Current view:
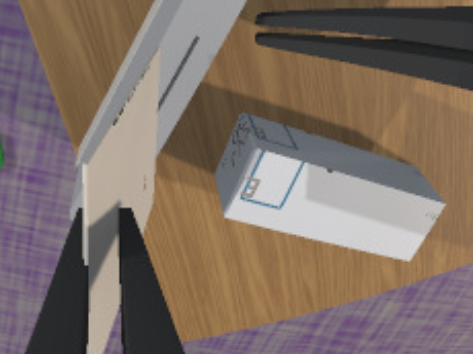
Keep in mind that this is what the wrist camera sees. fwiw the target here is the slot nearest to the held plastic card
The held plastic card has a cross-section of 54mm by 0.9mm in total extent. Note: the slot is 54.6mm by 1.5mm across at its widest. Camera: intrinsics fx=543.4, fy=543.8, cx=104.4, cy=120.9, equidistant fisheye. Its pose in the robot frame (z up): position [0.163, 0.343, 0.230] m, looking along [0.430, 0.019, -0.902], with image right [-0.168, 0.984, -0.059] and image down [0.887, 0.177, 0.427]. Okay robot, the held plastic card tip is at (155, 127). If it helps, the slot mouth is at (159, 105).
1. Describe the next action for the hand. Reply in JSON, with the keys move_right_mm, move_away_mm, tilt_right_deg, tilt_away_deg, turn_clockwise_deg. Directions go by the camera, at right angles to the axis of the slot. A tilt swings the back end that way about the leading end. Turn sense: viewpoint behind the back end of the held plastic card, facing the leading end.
{"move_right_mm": 1.7, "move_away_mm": -2.8, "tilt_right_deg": 9, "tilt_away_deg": 5, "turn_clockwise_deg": 25}
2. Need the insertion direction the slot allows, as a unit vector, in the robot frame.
[0.00, 0.00, -1.00]
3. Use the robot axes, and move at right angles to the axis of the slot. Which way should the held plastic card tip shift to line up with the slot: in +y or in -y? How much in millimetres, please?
+y, 0.9 mm
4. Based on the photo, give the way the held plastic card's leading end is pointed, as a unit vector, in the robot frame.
[0.04, 0.18, -0.98]
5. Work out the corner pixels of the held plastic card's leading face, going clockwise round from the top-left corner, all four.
(157, 50), (160, 50), (153, 197), (150, 197)
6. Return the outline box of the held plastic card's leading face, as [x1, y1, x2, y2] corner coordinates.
[150, 50, 160, 197]
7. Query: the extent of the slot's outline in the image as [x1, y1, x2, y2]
[123, 37, 198, 166]
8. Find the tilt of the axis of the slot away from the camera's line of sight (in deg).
24 degrees
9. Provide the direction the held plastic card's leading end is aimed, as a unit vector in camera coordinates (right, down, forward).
[0.23, -0.35, 0.91]
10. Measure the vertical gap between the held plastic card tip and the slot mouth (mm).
11.3 mm
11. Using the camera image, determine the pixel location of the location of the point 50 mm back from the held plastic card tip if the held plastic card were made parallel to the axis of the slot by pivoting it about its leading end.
(160, 218)
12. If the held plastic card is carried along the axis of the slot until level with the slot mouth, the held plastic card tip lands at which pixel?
(154, 113)
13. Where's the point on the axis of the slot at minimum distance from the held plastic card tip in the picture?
(160, 119)
